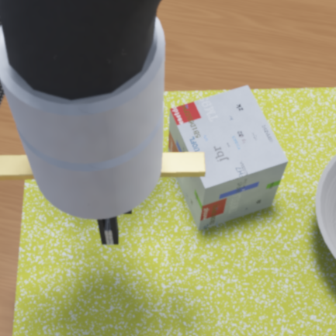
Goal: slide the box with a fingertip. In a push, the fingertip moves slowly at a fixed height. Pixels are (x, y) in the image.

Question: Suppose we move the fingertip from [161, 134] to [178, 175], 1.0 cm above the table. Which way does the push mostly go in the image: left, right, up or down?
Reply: down

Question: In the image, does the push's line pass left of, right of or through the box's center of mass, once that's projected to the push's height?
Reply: Left of it

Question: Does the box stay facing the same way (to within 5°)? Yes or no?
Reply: No
